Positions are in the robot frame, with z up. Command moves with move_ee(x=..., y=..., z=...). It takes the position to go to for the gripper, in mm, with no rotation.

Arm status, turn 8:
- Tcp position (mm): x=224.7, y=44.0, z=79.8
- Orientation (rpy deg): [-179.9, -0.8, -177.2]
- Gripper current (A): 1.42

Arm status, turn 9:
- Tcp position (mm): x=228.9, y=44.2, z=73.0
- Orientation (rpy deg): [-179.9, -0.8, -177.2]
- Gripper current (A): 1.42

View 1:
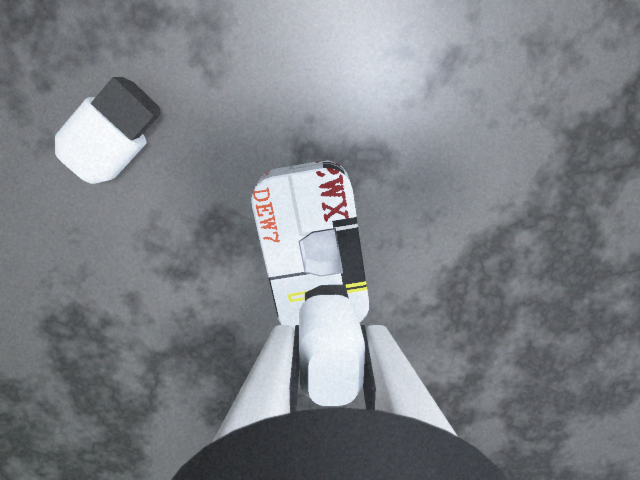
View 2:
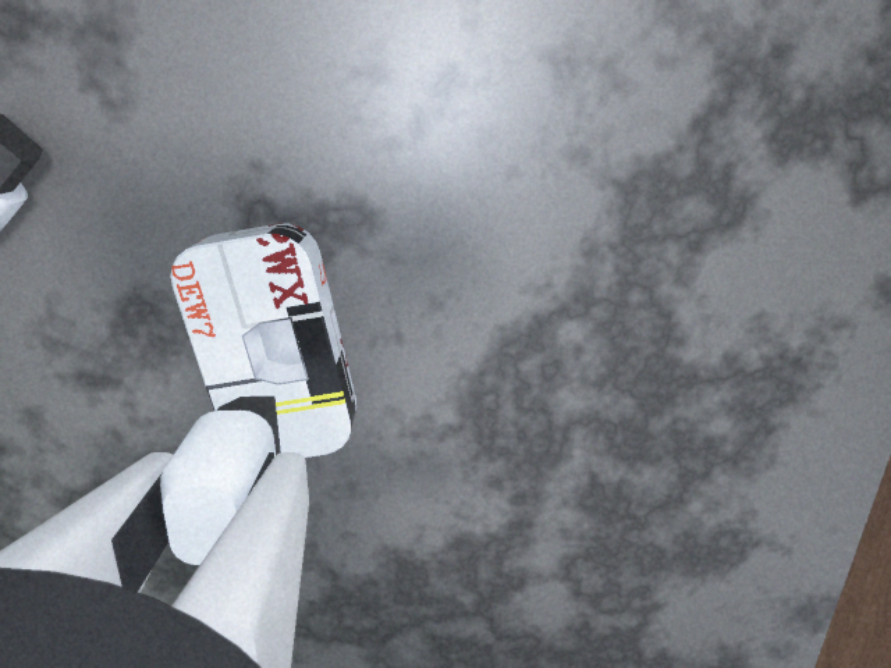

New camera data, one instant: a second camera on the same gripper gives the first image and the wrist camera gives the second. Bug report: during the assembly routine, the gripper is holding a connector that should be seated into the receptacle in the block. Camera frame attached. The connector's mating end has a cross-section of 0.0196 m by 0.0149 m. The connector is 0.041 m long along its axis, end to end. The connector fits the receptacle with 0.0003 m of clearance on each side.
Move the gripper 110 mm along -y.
move_ee(x=228.9, y=-65.8, z=73.0)
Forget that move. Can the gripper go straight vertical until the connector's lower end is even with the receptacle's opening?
move_ee(x=228.9, y=44.2, z=38.8)
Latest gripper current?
1.42 A
